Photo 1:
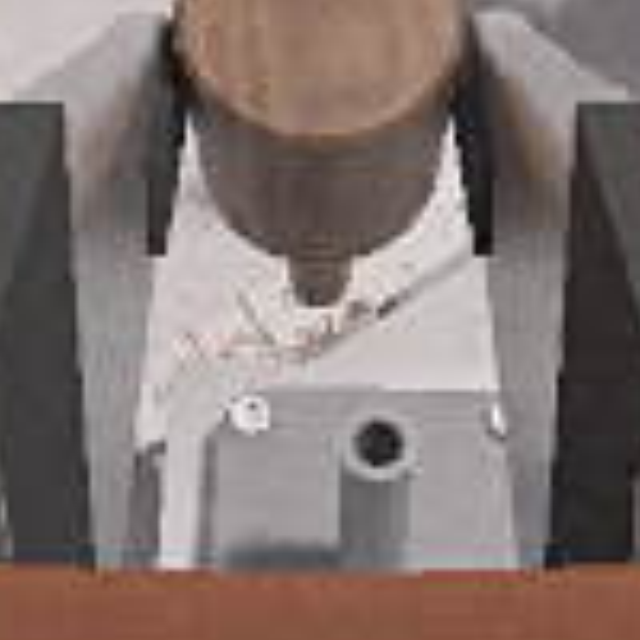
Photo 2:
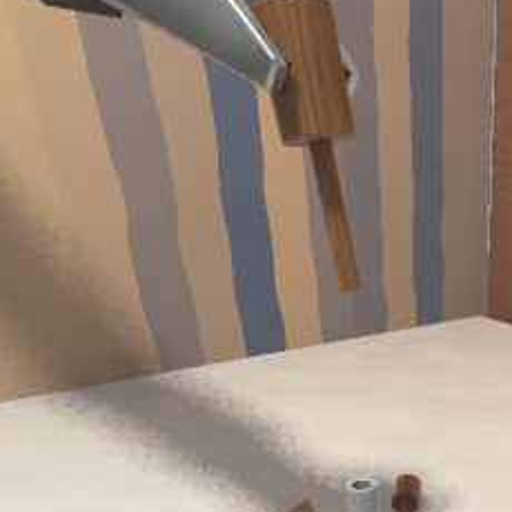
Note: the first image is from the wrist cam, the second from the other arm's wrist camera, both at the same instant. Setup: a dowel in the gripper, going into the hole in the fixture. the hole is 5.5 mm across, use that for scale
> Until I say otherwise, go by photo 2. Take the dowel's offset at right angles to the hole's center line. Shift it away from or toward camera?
Toward
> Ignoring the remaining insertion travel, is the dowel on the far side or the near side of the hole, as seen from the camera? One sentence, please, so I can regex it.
It is on the far side.
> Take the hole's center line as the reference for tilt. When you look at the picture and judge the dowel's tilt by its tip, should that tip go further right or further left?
The tip should go further left.
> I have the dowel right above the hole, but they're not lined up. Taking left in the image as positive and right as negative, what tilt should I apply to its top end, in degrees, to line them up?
-8°
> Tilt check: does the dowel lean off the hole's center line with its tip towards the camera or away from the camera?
towards
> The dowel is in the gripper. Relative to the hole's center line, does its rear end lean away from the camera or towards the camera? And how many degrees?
6 degrees away
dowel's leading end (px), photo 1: (320, 278)
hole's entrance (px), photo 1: (377, 442)
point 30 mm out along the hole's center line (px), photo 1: (381, 336)
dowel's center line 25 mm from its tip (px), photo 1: (320, 186)
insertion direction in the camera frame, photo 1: [0.01, 0.62, 0.79]
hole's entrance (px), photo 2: (361, 484)
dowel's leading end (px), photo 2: (350, 290)
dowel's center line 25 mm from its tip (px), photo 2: (327, 178)
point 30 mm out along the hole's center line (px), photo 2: (353, 380)
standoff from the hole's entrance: 51.0 mm
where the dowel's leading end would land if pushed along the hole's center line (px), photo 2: (364, 472)
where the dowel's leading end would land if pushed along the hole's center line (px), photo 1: (326, 473)
